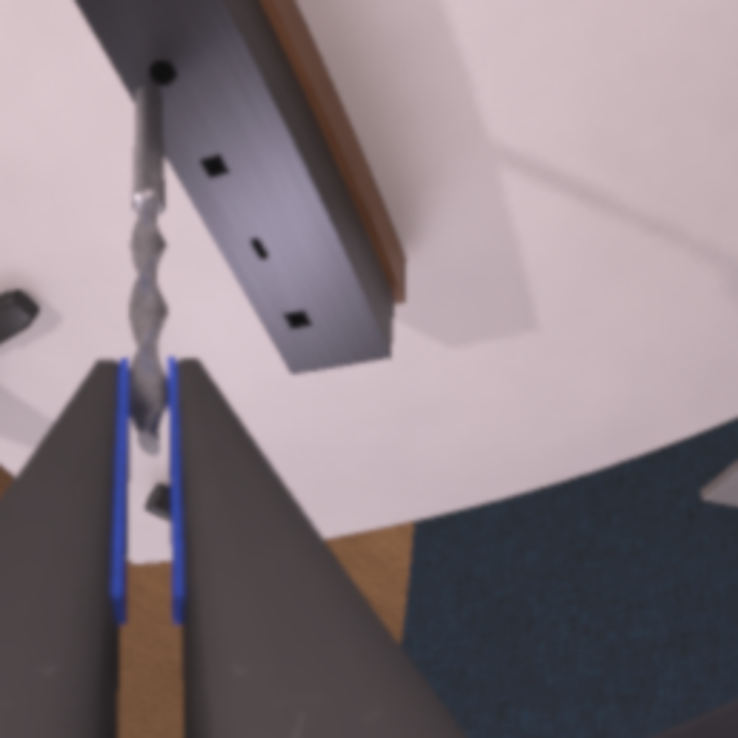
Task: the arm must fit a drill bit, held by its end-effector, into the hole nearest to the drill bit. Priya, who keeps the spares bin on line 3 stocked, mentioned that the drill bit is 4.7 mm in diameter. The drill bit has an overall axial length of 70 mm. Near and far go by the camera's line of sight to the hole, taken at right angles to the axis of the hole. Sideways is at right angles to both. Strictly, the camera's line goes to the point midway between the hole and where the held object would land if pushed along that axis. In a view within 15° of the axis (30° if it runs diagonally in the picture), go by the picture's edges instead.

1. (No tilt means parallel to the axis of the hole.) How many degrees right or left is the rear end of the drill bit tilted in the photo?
14° right.

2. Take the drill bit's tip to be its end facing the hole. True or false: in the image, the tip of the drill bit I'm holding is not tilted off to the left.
False

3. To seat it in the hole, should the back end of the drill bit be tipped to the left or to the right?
left

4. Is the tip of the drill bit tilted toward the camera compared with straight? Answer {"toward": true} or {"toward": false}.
{"toward": false}

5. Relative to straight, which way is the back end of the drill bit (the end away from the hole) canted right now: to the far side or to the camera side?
Camera side

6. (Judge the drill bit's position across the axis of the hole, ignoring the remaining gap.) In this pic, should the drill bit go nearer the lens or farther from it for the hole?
Nearer

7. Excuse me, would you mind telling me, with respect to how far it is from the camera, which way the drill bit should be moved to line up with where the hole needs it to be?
Nearer the camera
